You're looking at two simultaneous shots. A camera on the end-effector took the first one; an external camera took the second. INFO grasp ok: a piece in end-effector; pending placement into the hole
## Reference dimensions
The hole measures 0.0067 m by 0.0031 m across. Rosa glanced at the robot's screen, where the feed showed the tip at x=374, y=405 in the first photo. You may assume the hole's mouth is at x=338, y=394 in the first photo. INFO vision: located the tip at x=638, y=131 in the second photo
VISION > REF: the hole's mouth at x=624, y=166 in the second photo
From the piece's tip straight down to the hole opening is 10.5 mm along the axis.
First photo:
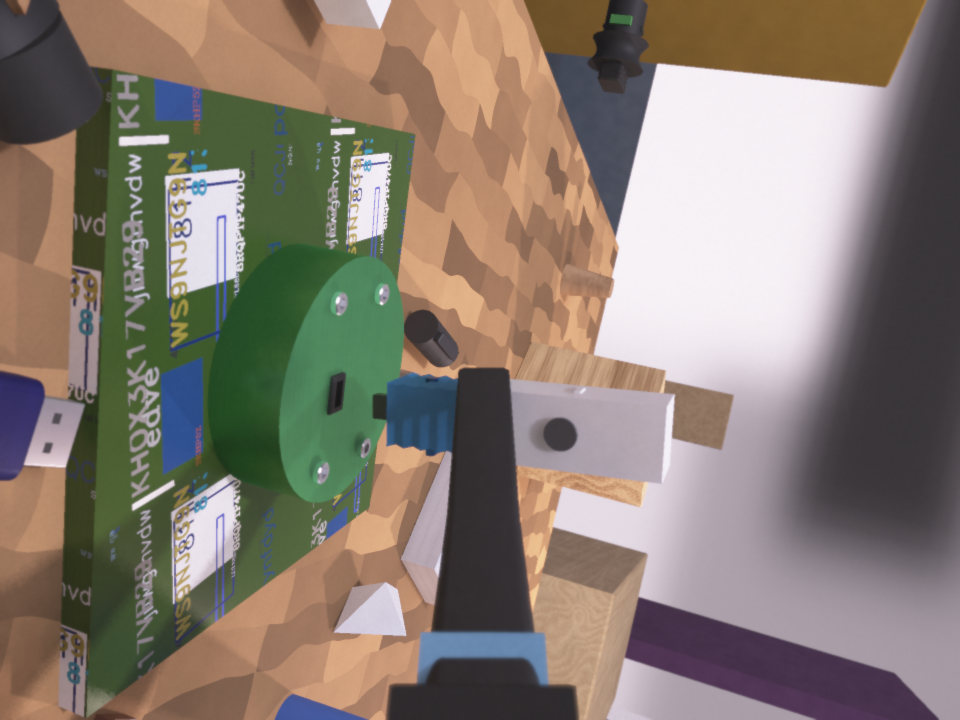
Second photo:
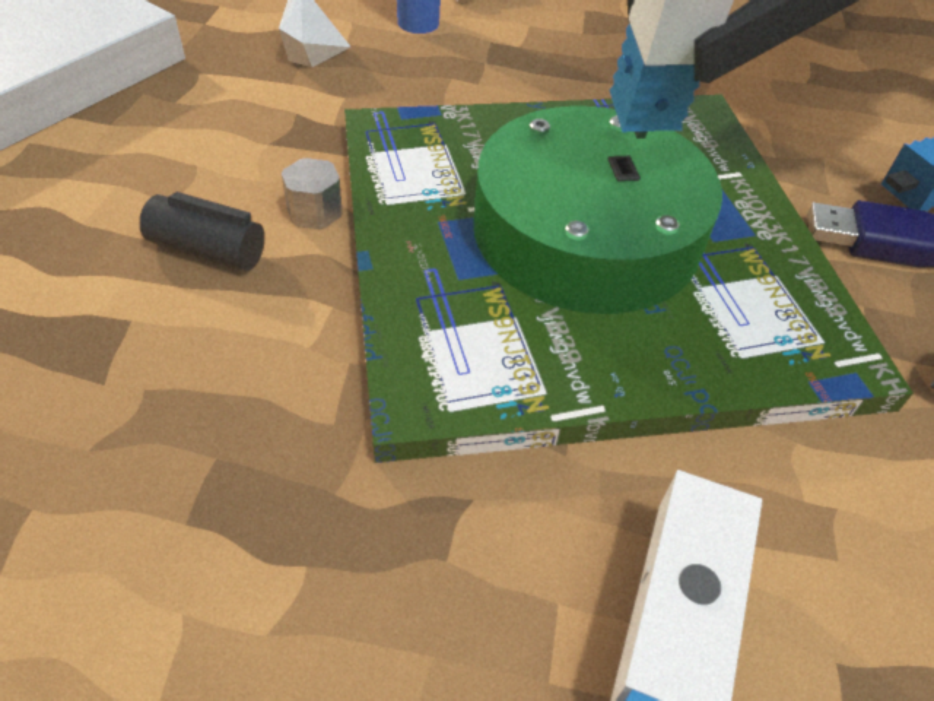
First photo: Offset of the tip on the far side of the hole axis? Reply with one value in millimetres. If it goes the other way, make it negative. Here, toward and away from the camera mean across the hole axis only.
-1.2
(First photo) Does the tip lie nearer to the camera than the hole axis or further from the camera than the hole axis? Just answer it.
Nearer
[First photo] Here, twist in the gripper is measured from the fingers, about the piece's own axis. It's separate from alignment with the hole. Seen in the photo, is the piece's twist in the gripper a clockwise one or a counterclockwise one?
It's a clockwise twist.
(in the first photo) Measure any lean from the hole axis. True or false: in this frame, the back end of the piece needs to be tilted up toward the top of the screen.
False
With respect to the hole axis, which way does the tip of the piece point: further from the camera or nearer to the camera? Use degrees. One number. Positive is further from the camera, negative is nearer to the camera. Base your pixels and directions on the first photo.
2
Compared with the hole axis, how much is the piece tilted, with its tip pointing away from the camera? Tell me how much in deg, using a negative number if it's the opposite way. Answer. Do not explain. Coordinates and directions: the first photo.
2
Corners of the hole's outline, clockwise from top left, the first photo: x=337, y=382, x=343, y=379, x=340, y=405, x=334, y=408
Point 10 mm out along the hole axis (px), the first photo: x=375, y=403
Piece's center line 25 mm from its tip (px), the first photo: x=472, y=416
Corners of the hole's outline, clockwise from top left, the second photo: x=615, y=158, x=626, y=157, x=633, y=173, x=622, y=174
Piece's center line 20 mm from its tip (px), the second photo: x=660, y=63
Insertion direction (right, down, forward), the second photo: [-0.05, 0.64, 0.77]
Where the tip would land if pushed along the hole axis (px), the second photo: x=629, y=165
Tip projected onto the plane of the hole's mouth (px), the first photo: x=336, y=395
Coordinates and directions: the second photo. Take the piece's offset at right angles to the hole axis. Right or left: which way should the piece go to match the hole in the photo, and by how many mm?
Left, 1.1 mm
